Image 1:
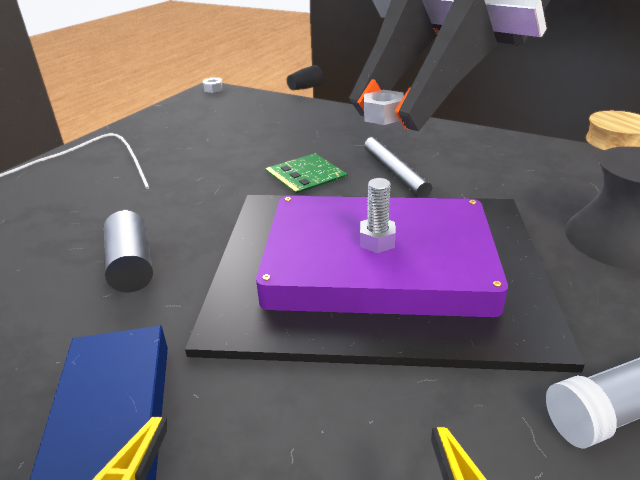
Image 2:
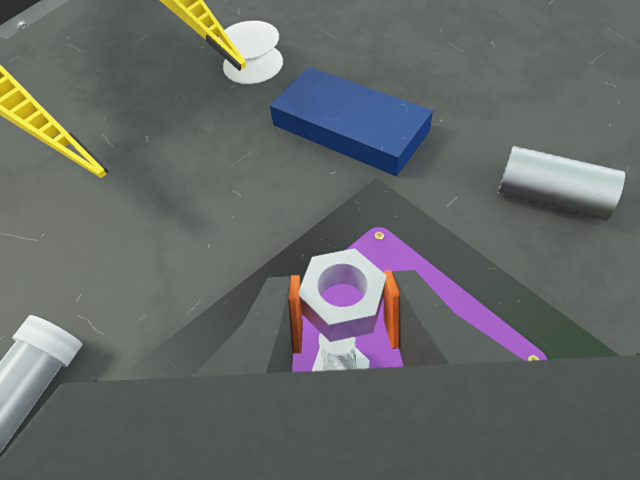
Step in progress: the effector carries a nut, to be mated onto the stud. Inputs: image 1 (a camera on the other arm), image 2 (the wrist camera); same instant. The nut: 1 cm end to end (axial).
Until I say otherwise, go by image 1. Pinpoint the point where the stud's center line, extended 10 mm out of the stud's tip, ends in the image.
x=379, y=165

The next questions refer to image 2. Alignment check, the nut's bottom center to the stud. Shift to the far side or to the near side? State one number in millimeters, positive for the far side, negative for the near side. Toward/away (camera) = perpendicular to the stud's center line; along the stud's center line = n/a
5.3

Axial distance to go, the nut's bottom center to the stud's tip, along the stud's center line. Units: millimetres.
33.8 mm

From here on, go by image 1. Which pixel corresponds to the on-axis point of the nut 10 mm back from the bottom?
x=383, y=97

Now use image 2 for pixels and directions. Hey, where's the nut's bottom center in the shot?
x=342, y=304

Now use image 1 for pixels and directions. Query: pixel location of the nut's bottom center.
x=384, y=117

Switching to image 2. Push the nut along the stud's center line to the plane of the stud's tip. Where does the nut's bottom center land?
x=346, y=353

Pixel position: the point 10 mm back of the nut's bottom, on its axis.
x=342, y=285

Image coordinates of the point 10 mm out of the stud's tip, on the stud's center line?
x=335, y=324

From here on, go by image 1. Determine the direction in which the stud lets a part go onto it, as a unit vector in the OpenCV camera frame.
[0.02, 0.83, 0.56]

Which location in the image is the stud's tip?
x=379, y=182

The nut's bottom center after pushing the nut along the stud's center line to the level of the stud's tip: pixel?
x=381, y=177

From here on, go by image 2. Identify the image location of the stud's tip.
x=336, y=337

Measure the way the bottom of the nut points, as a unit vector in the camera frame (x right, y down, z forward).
[0.05, 0.59, 0.80]

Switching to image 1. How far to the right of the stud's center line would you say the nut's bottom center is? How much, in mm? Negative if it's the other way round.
1.2

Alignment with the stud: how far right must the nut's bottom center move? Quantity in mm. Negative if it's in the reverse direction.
-1.2

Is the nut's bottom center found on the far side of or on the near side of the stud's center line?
Far side
